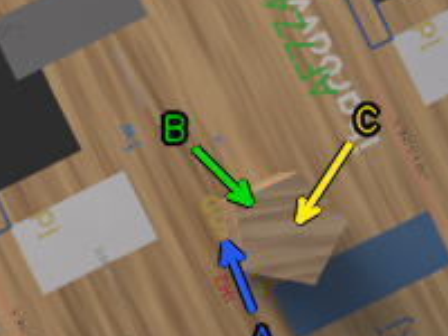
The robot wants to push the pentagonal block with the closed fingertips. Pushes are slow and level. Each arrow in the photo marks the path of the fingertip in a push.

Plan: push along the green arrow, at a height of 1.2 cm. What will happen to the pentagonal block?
It slides along with almost no turn.
